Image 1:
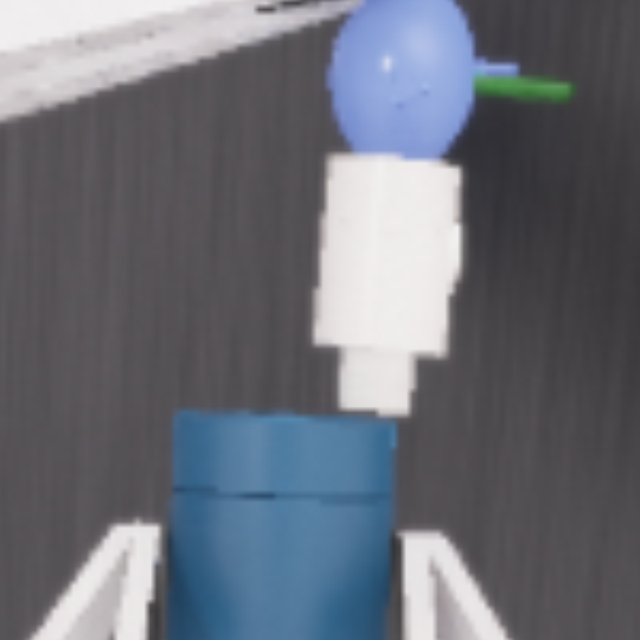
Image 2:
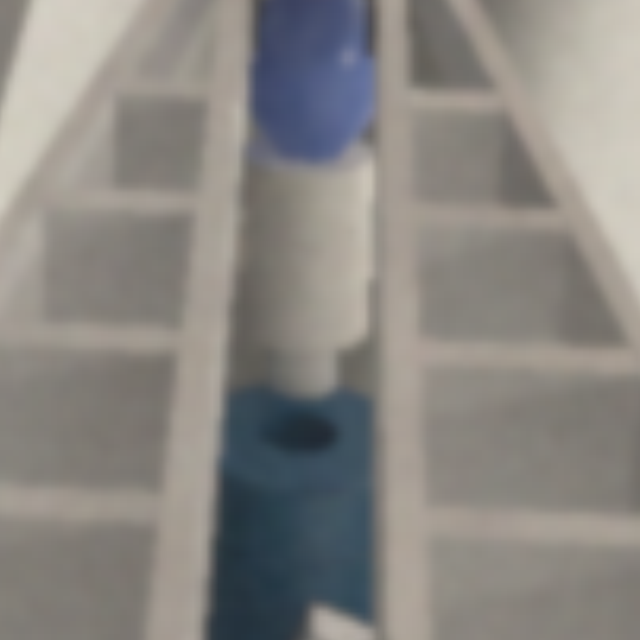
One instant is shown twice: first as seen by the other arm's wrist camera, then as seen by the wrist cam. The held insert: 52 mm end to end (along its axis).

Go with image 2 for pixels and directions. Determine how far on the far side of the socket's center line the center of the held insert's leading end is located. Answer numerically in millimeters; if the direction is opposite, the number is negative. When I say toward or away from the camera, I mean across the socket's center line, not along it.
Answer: 6.9
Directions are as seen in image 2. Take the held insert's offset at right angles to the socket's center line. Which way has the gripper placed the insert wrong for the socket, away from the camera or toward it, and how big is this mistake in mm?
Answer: Away from the camera, 6.9 mm.
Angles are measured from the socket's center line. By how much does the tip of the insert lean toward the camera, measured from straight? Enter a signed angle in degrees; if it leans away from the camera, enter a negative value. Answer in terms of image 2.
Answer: 3°
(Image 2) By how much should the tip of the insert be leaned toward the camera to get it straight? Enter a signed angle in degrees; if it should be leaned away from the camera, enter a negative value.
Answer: -3°
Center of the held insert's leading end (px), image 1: [373, 410]
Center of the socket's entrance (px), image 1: [285, 415]
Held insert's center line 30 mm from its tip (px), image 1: [407, 30]
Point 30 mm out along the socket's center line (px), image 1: [300, 34]
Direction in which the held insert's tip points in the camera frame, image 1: [-0.09, 1.00, 0.00]
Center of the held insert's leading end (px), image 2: [301, 382]
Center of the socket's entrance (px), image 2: [299, 432]
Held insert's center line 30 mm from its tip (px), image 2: [313, 22]
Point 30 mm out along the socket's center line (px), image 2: [313, 66]
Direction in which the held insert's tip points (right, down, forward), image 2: [-0.03, 0.99, 0.15]
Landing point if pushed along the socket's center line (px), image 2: [300, 389]
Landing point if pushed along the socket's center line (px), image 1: [372, 418]
